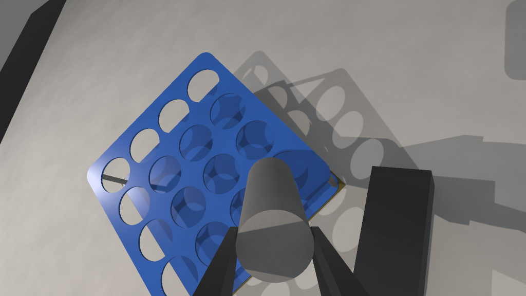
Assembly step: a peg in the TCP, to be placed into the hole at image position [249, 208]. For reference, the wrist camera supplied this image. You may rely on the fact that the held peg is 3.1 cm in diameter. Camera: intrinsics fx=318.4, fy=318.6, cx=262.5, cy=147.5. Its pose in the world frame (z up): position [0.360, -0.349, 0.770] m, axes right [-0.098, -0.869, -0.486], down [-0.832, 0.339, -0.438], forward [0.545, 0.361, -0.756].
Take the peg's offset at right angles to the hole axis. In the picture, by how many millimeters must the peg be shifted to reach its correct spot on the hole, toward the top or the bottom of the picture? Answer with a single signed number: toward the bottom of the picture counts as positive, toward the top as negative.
+25.0 mm

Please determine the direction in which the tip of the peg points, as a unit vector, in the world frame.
[0.69, 0.29, -0.67]

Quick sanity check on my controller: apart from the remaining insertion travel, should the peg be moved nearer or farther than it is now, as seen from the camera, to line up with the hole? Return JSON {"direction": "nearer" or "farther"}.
{"direction": "farther"}

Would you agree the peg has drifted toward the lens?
Yes

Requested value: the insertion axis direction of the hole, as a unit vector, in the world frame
[0.23, 0.13, -0.96]

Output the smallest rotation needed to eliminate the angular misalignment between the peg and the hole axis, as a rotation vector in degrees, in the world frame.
[-12, 31, 1]

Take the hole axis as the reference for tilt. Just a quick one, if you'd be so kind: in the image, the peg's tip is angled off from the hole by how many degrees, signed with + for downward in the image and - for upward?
-17°

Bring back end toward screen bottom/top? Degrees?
Toward screen top, 17°

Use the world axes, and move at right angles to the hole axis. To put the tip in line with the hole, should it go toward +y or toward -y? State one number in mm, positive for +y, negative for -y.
+25.1

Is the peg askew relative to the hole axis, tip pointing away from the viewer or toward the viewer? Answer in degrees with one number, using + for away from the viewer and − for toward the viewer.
+29

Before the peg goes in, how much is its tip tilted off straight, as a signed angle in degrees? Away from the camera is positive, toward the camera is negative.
+29°
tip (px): (270, 179)
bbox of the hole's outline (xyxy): [229, 186, 270, 231]
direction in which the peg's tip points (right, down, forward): [0.00, -0.18, 0.98]
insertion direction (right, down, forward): [0.33, 0.28, 0.90]
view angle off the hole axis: 23°
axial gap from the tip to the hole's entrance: 17.8 mm
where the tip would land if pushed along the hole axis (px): (277, 183)
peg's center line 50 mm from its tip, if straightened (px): (241, 161)
